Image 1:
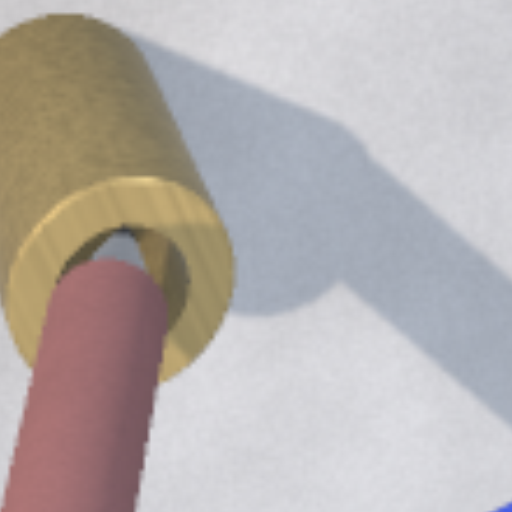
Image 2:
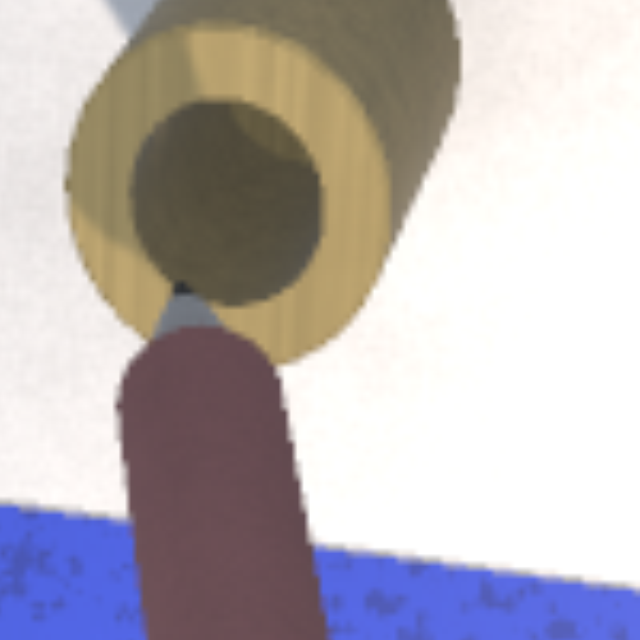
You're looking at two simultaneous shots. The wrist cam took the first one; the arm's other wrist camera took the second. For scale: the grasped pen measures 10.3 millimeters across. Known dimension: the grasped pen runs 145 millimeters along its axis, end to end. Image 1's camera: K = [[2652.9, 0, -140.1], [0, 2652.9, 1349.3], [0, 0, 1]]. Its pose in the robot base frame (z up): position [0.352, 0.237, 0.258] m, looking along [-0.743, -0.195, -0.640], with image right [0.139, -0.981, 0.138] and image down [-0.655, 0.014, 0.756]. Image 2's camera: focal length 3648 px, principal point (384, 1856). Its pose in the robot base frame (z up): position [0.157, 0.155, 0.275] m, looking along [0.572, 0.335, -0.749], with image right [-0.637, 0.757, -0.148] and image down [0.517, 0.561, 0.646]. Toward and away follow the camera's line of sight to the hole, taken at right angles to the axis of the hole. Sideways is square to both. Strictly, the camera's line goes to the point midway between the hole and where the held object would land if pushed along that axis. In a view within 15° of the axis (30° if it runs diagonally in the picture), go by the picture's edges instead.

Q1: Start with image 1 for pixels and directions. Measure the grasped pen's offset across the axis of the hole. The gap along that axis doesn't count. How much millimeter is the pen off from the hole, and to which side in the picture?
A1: 2 mm to the right

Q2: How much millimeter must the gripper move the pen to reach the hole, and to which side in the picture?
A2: 2 mm to the left

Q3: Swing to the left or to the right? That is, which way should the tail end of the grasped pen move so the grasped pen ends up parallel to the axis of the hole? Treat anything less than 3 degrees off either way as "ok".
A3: Right

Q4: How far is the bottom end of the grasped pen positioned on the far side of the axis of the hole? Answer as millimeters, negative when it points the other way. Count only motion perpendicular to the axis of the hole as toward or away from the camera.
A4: -6

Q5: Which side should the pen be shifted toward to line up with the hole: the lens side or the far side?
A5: the far side
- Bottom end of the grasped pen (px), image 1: (125, 230)
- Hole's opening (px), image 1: (121, 293)
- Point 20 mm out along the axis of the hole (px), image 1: (168, 411)
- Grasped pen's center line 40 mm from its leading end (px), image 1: (74, 480)
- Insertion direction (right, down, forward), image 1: [-0.14, -0.76, 0.64]
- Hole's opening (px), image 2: (226, 204)
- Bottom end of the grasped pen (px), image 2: (181, 289)
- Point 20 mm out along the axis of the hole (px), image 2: (165, 308)
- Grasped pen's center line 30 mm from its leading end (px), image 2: (220, 534)
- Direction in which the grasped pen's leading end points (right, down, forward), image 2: [-0.11, -0.76, 0.65]
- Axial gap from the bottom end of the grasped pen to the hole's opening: 0 mm
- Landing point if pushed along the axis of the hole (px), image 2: (182, 287)
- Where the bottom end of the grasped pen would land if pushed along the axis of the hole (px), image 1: (124, 228)

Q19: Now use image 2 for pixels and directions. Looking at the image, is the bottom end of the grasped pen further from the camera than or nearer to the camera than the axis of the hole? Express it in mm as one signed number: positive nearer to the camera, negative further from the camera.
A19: -6

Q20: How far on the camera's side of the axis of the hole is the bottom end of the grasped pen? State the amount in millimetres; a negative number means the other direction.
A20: -6
